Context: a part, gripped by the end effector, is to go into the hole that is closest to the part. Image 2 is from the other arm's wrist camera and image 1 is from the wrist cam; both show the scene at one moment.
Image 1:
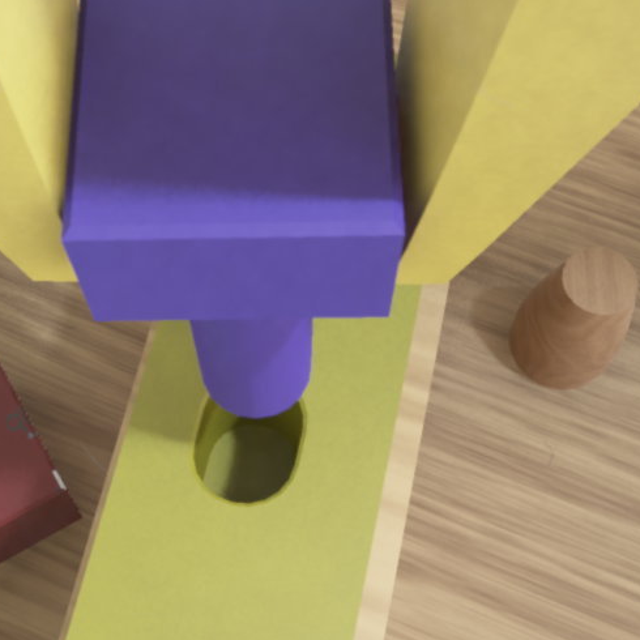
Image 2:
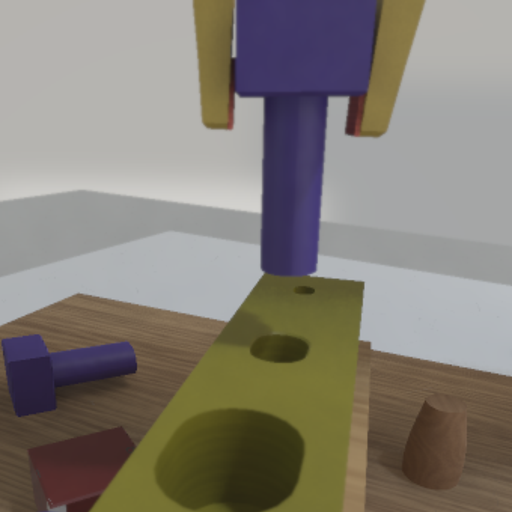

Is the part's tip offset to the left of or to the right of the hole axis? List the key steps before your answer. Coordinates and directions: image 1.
Tip at [256, 347], hole at [248, 435]
Gap along the axis ≈ 24.2 mm
Pushed straight in, it lands at [255, 400]
Its miss has a component of 6.9 px to the right
Scale that way ≈ 5.79 px/mm
Offset = 6.9 / 5.79 = 1.2 mm
Answer: right

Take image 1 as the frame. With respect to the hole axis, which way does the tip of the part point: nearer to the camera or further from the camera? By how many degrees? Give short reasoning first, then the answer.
If it were straight, the part would be seen about 22° from end-on
It's seen about 22° from end-on
Its back end leans 22 - 22 = 0°
Answer: 0°

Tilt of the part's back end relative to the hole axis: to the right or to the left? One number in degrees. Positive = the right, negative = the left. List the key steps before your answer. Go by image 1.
Tip at [256, 347]
50 mm back along its center line: [240, 180]
If it were straight, that would be at [257, 178]
The difference has a component of 16.8 px to the left
At about 8.88 px/mm, that's 16.8 / 8.88 = 1.9 mm
Its back end leans asin(1.9 / 50) = 2° that way, so its tip points to the right
Answer: -2

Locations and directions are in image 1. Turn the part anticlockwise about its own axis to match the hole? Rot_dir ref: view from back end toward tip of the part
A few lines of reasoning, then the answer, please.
Across its tip, its midline runs from [201, 347] to [311, 346]
Matched to the hole, that would run from [202, 336] to [309, 358]
So it's rolled about 13° anticlockwise
Answer: no

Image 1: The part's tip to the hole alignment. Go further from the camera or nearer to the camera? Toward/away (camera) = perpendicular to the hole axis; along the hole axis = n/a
nearer

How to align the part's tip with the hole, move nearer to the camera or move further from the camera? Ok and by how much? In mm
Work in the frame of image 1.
6.5 mm nearer
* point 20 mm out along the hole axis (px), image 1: [248, 396]
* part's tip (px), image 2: [288, 266]
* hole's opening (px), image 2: [279, 346]
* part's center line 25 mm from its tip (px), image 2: [291, 180]
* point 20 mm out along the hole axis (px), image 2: [284, 285]
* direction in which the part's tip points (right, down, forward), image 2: [0.01, 0.90, 0.43]
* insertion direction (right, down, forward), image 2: [-0.03, 0.91, 0.42]
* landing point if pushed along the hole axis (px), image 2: [282, 338]
